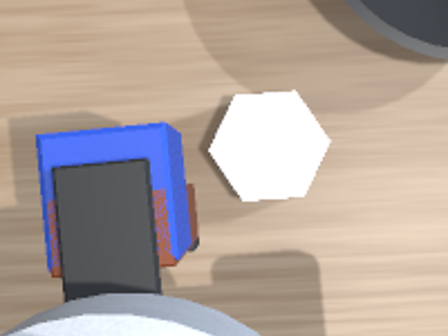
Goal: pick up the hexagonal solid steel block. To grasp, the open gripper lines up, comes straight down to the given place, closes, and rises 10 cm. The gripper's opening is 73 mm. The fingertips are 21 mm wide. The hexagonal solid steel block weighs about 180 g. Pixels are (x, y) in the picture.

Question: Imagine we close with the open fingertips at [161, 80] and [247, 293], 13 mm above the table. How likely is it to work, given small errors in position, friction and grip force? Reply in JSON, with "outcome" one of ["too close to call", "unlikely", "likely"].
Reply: {"outcome": "too close to call"}
